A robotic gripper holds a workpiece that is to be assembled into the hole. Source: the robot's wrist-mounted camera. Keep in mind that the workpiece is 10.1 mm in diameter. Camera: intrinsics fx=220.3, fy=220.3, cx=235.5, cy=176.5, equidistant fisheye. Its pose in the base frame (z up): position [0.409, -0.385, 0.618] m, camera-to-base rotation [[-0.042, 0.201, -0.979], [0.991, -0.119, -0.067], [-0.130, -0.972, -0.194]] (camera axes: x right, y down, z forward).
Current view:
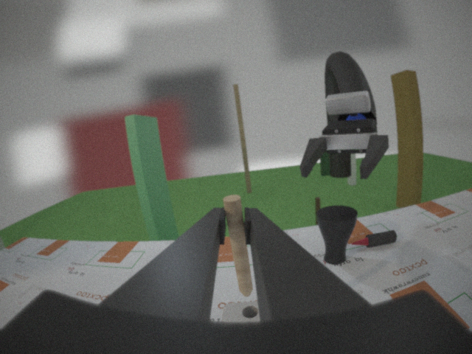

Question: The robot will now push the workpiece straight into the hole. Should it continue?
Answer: Yes. It's lined up and straight, so guide it straight in.
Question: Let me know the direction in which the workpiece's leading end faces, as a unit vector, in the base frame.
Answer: [-0.09, 0.00, -1.00]
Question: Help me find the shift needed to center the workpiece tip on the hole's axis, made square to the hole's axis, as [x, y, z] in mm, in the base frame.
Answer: [-1.1, 0.2, 0.1]
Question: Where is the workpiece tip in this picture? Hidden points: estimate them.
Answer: [246, 294]
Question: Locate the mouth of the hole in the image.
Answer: [250, 311]
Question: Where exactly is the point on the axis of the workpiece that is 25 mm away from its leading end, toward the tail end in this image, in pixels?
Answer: [243, 270]
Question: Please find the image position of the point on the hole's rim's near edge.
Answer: [251, 317]
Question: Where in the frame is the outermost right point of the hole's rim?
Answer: [258, 310]
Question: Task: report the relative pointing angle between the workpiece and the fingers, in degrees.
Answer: 83
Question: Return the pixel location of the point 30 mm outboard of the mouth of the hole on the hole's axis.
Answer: [246, 287]
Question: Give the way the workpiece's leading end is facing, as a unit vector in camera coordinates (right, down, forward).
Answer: [0.13, 0.95, 0.28]
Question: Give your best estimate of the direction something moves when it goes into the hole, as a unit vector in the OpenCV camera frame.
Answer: [0.13, 0.95, 0.28]
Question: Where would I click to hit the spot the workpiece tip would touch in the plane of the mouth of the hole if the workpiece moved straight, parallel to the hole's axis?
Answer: [249, 312]
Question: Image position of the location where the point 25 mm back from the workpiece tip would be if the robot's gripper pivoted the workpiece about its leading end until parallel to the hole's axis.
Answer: [243, 270]
